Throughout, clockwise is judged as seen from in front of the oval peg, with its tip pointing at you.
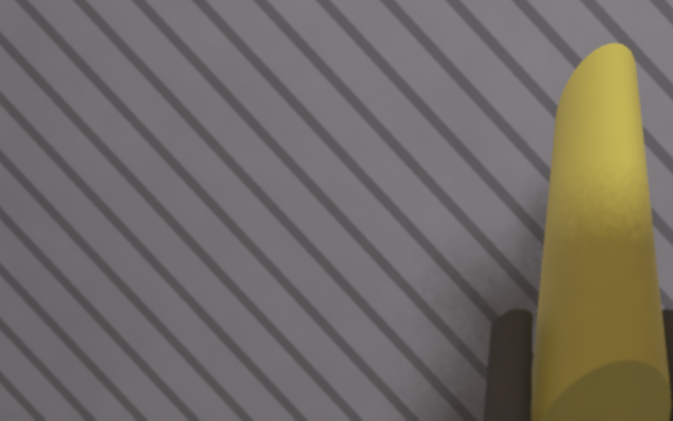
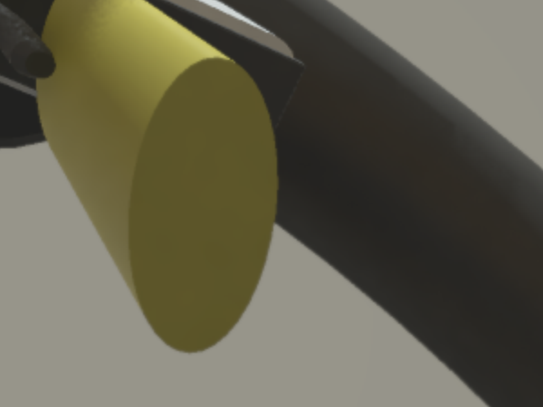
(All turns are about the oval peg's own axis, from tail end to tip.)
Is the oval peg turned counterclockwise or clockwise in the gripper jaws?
counterclockwise

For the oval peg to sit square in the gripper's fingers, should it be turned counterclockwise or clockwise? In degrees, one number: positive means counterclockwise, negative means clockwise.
-20.6

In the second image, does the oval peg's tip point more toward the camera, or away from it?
toward
